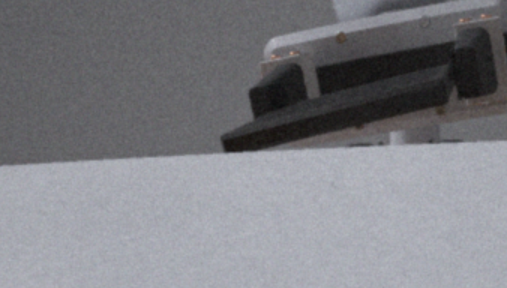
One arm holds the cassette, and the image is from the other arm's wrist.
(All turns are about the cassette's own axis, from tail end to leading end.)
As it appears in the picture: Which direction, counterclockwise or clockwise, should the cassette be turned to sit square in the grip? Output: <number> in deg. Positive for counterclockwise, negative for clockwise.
-4
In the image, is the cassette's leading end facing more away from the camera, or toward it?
toward
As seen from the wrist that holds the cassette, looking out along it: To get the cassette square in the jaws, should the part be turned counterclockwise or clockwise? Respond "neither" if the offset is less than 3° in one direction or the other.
counterclockwise
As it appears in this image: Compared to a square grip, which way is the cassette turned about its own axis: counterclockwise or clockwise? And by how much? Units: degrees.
counterclockwise, 4°
